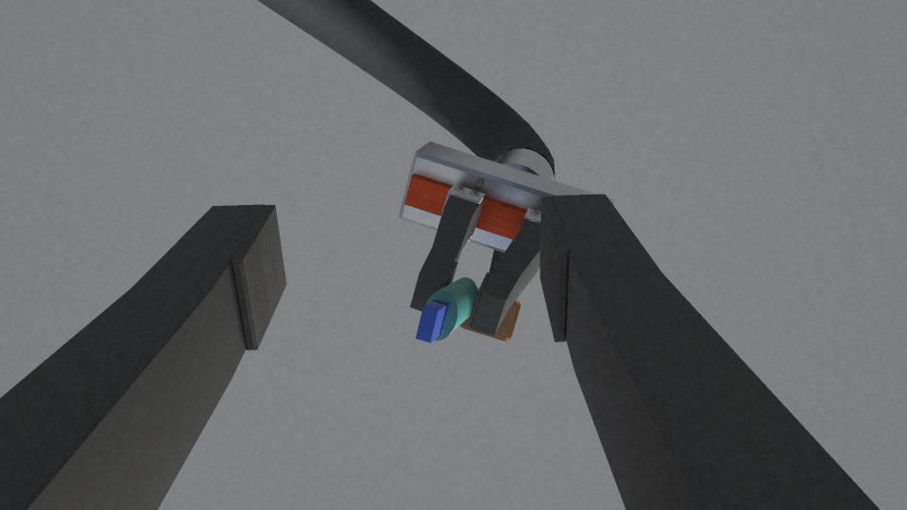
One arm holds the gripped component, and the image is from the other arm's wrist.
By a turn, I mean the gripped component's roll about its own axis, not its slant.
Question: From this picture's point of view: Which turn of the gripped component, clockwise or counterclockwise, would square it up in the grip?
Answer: Clockwise
